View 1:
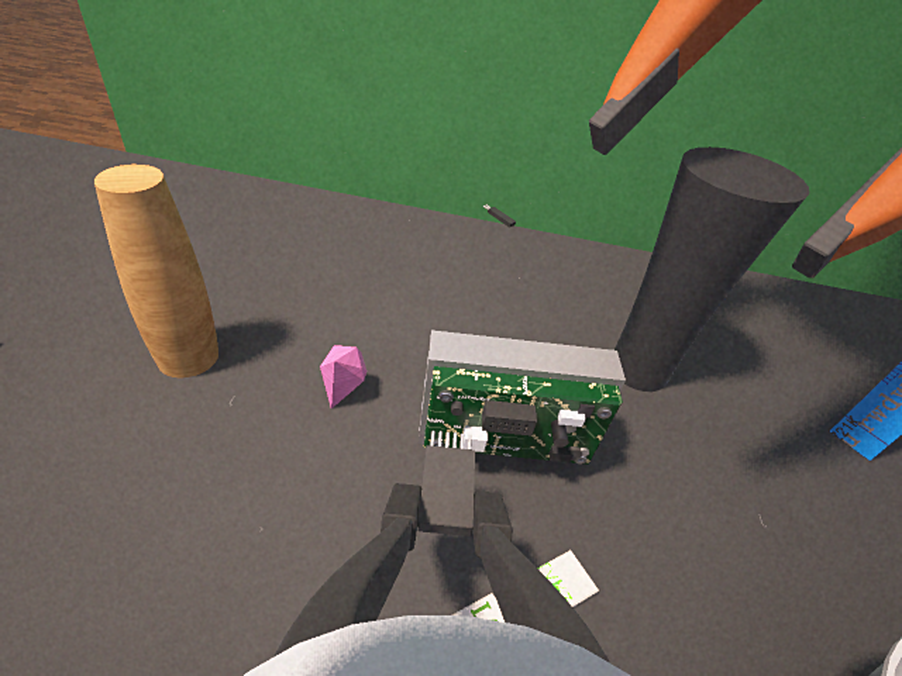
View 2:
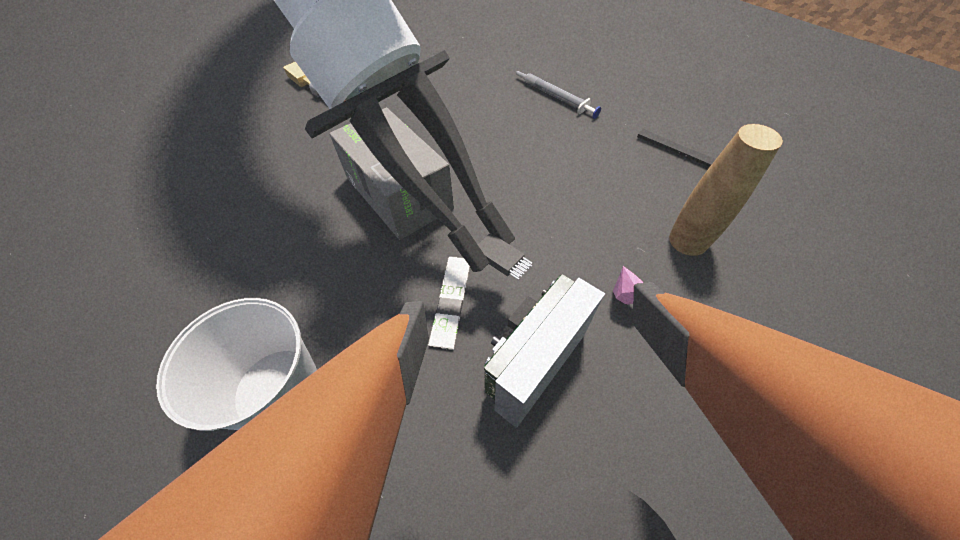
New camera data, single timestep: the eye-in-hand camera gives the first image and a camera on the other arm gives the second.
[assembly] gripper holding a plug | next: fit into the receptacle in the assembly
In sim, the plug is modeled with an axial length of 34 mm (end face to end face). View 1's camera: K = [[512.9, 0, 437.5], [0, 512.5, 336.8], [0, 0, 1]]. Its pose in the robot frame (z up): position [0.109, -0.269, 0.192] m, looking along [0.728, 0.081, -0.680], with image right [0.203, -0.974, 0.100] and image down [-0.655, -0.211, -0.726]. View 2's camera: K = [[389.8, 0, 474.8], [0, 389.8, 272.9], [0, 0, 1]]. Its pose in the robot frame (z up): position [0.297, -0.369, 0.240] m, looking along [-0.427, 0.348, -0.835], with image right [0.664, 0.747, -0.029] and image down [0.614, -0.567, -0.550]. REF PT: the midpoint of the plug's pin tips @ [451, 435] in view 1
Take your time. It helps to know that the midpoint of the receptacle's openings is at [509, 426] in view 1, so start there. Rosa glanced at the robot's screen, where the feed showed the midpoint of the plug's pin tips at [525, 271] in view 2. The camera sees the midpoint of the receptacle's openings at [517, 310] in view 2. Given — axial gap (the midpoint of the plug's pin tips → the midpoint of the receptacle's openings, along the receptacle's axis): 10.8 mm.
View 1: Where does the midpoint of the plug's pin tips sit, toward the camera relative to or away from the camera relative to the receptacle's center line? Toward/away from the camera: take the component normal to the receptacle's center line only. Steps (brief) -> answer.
View 1: tip at [451, 435], receptacle at [509, 426]
View 2: tip at [525, 271], receptacle at [517, 310]
Let g be the gap along the axis, d the offset away from view 1's camera, and s the offset to the right in view 1
s ≈ -20.6 mm
In view 1 it looks 2.5 mm out along the axis: 0.79 g + 0.61 d + 0.04 s = 2.5
In view 2 it looks 9.4 mm out along the axis: 0.97 g - 0.19 d + 0.13 s = 9.4
Solving: g = 10.8 mm, d = -8.5 mm
=> toward

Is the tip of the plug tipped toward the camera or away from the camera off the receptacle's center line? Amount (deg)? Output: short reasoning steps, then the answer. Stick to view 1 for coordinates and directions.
Tip at [451, 435]
30 mm back along its center line: [445, 517]
If it were straight, that would be at [448, 516]
The difference has a component of 0.9 px away from the camera
At about 1.64 px/mm, that's 0.9 / 1.64 = 0.5 mm
Its back end leans asin(0.5 / 30) = 1° that way, so its tip points toward the camera
=> 1° toward

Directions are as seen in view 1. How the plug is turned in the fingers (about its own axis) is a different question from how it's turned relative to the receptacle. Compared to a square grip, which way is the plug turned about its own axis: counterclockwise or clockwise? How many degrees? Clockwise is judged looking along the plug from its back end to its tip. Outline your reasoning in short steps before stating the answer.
Across its tip, its midline runs from [433, 434] to [469, 437]
Square in the fingers, that would run from [433, 434] to [469, 437]
So it's rolled about 0°
=> 0°

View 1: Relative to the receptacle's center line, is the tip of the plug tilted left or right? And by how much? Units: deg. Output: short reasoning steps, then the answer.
Tip at [451, 435]
30 mm back along its center line: [445, 517]
If it were straight, that would be at [448, 516]
The difference has a component of 2.5 px left
At about 3.28 px/mm, that's 2.5 / 3.28 = 0.8 mm
Its back end leans asin(0.8 / 30) = 2° that way, so its tip points right
=> 2° right

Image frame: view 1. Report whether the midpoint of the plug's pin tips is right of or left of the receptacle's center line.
left

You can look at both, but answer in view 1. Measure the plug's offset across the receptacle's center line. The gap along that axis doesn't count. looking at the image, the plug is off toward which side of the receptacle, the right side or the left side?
the left side

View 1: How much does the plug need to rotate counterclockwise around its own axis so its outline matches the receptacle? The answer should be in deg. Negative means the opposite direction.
-3

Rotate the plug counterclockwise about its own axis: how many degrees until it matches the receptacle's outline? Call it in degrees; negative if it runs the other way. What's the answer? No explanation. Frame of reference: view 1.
-3
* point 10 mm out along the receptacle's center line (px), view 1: [510, 448]
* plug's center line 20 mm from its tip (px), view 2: [499, 254]
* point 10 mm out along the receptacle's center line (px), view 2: [503, 301]
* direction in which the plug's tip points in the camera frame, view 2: [0.76, 0.52, -0.40]
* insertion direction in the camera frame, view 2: [0.77, 0.52, -0.37]
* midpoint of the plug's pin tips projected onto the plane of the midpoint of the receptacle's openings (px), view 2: [540, 280]
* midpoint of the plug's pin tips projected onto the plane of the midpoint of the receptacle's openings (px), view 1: [452, 411]
